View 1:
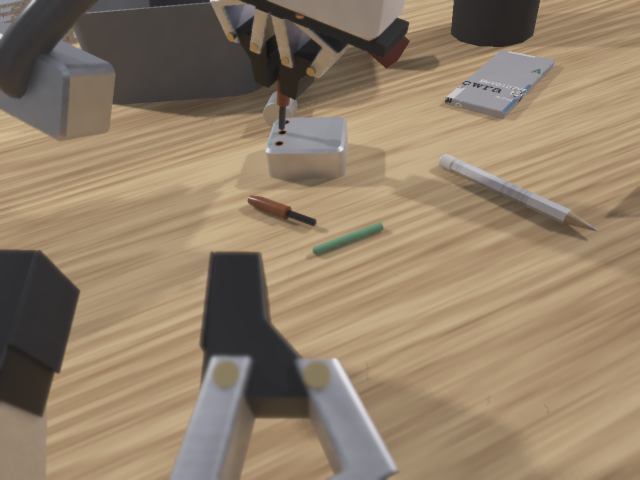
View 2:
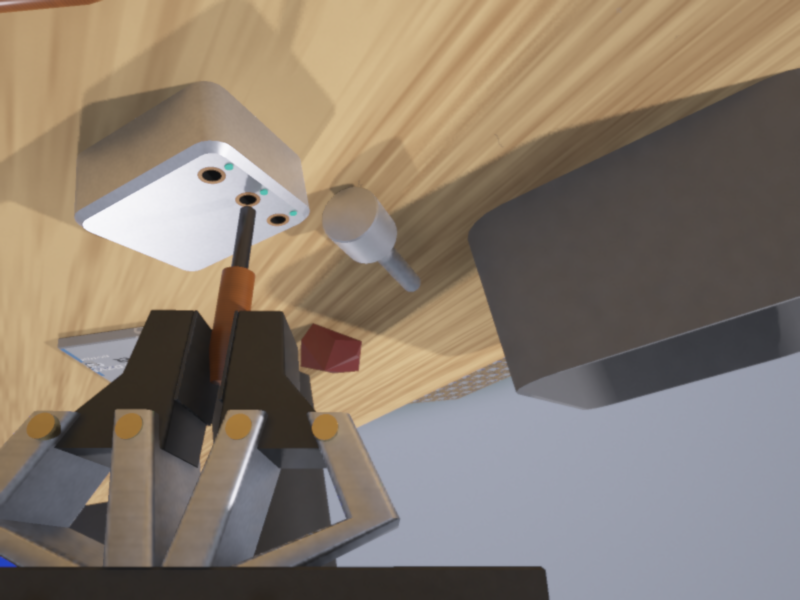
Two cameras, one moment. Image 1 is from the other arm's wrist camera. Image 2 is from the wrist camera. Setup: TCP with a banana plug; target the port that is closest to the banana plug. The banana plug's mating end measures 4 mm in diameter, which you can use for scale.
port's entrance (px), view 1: (282, 132)
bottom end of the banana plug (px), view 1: (281, 128)
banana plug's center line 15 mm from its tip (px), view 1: (282, 107)
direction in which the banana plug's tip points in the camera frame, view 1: [-0.11, 0.65, 0.76]
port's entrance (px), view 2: (247, 199)
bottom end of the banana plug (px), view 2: (248, 208)
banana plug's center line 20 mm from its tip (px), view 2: (237, 281)
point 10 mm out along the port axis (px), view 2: (252, 233)
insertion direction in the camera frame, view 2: [-0.22, -0.90, 0.37]
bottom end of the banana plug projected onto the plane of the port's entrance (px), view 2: (247, 198)
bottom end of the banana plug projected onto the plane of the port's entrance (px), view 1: (282, 132)
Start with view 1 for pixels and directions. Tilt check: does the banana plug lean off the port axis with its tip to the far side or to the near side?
far side
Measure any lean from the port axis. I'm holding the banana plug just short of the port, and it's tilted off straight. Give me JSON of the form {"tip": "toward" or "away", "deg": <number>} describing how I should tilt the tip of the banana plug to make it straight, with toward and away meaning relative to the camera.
{"tip": "toward", "deg": 8}
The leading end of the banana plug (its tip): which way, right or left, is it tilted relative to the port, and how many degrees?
Left, 10°
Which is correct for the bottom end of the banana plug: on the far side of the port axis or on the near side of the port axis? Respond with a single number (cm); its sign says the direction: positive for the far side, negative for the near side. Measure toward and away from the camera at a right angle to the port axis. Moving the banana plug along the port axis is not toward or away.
-0.04
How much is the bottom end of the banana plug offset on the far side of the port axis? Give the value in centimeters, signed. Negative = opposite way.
-0.04
